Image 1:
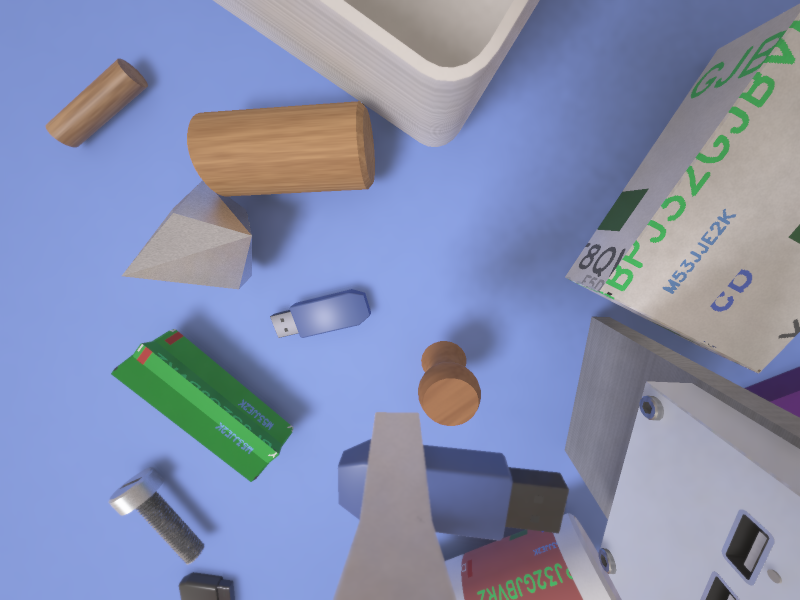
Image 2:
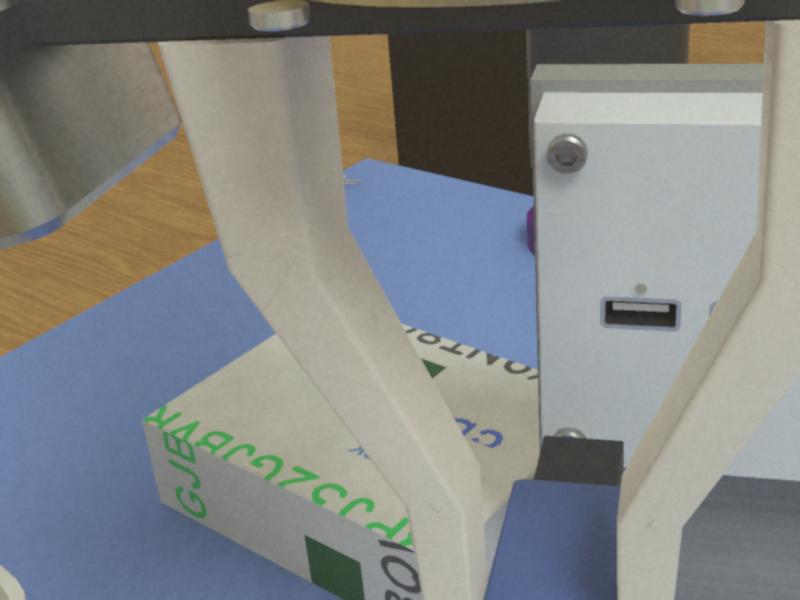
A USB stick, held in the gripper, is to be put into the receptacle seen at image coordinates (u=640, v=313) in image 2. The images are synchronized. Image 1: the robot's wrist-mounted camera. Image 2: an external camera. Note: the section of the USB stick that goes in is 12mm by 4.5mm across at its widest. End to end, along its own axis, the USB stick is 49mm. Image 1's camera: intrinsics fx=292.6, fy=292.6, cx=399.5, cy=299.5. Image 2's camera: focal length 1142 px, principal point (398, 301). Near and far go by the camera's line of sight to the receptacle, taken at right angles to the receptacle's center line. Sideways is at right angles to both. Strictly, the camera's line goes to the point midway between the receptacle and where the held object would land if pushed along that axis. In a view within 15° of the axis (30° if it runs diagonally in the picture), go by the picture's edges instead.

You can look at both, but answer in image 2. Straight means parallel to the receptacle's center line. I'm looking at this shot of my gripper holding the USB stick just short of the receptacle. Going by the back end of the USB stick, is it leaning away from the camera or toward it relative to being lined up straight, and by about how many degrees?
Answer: Away from the camera, 2.4°

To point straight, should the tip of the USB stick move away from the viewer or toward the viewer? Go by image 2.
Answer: away

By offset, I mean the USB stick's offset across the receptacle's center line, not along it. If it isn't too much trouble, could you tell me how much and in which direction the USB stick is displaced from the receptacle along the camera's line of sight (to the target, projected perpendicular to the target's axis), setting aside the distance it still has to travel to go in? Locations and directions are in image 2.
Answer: 2.5 mm away from the camera

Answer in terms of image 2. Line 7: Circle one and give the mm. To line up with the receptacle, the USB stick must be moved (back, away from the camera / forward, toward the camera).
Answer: Forward, toward the camera, 2.5 mm

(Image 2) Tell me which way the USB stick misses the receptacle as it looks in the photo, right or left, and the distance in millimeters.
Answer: Left, 6.2 millimeters

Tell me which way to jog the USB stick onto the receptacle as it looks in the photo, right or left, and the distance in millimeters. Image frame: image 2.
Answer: Right, 6.2 millimeters

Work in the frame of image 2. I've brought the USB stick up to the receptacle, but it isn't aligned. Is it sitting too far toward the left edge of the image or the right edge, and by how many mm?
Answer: The left edge, 6.2 mm
